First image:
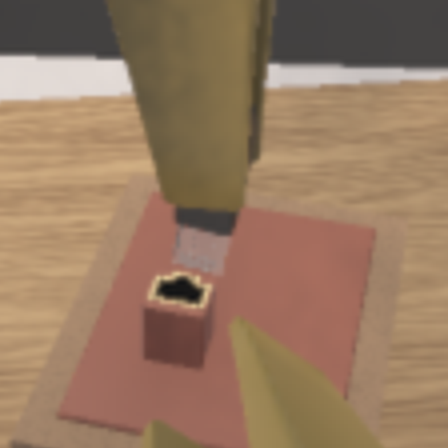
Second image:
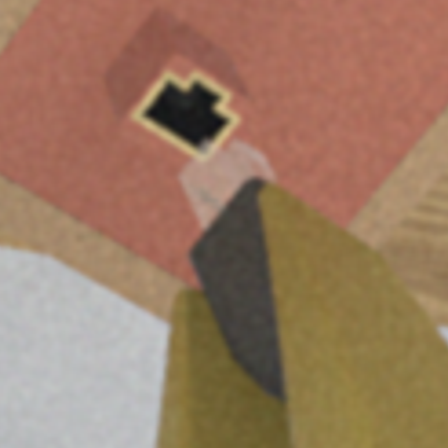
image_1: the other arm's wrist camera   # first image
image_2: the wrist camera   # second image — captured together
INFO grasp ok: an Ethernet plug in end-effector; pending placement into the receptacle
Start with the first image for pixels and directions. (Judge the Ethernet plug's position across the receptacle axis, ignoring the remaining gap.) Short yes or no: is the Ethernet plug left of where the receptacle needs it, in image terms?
No
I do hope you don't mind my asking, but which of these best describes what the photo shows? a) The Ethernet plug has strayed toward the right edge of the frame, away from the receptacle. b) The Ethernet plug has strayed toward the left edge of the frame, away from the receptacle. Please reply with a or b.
a
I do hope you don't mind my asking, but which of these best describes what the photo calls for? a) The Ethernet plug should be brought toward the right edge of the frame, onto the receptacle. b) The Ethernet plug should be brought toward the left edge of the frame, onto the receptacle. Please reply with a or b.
b
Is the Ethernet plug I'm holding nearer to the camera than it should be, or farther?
It's nearer than it should be.
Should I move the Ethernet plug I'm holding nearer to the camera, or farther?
I should move it farther.
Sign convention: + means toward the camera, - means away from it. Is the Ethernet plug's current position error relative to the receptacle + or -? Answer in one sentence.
The error is +.
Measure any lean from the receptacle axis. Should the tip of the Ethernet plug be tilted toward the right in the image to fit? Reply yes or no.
yes
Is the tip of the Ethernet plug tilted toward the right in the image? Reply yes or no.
no
